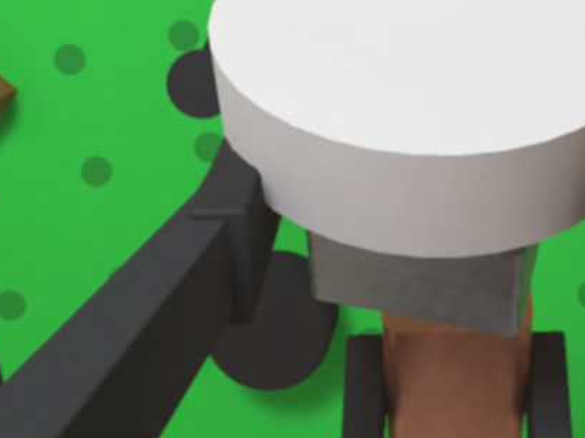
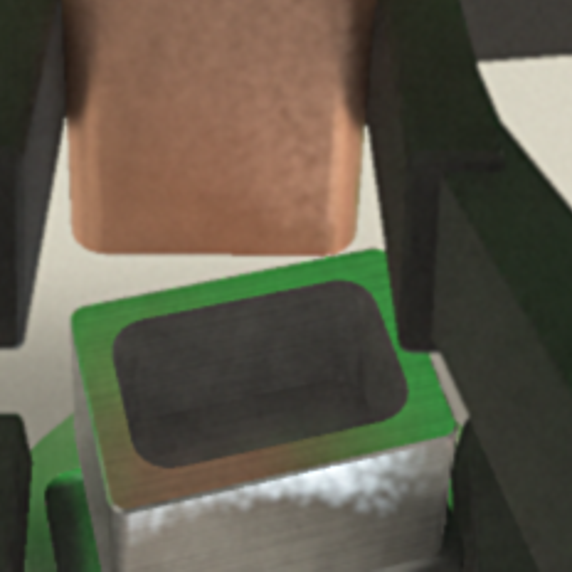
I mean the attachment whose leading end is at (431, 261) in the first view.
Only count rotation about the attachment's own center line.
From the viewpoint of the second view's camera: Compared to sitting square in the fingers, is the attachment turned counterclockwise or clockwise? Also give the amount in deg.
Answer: Counterclockwise, 14.5°
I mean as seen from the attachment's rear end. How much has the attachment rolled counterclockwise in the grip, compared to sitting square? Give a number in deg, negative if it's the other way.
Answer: -14.5
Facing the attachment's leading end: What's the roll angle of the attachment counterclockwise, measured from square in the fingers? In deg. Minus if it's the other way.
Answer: 14.5
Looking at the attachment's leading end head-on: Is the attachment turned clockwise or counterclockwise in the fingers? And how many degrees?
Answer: Counterclockwise, 14.5°
